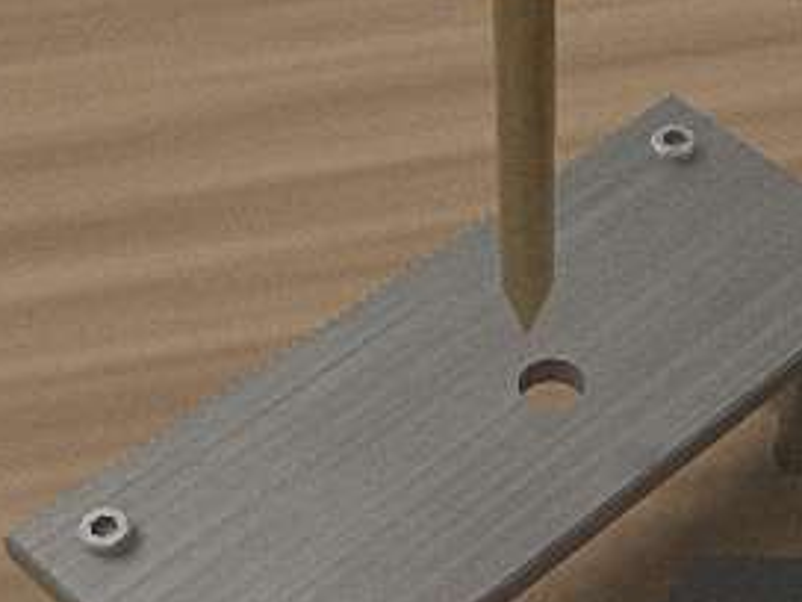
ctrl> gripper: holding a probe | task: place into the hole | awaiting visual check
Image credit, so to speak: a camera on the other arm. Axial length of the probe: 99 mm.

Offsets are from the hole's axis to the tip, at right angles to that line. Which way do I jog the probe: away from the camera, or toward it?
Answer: away
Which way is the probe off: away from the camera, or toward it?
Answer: toward
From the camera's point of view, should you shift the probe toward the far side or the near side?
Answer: The far side
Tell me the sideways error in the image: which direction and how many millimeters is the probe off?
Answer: Left, 2.0 mm
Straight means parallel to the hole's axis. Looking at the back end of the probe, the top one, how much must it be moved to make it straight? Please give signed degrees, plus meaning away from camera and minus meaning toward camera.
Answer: +6°
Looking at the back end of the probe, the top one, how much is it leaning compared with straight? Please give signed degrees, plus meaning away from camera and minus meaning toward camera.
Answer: -6°
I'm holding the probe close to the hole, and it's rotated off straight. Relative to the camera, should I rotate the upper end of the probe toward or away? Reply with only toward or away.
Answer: away
